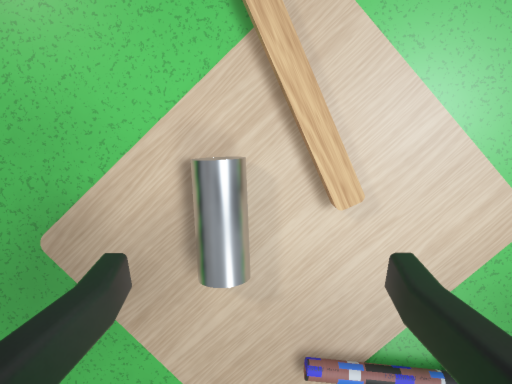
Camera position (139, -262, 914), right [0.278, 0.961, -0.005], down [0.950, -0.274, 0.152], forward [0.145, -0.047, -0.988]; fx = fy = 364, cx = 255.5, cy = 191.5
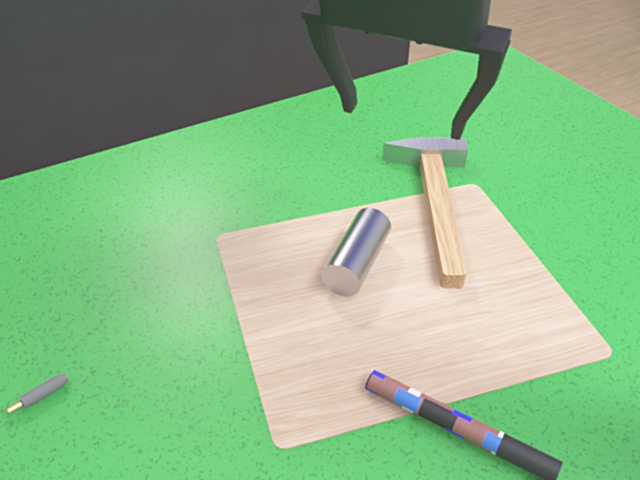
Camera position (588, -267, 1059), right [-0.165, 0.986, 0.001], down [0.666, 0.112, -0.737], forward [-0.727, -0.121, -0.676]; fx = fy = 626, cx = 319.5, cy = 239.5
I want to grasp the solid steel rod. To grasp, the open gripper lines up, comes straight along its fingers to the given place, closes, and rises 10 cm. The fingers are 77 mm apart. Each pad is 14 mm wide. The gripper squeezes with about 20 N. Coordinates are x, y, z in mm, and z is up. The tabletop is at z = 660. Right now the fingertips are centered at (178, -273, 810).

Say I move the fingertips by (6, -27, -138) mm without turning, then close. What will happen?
It's held firmly, and lifts cleanly.

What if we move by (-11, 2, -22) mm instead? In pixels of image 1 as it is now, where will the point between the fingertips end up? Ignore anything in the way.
(254, 220)

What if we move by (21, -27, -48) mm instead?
(212, 291)

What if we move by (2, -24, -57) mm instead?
(210, 244)

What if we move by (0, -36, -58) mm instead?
(184, 245)
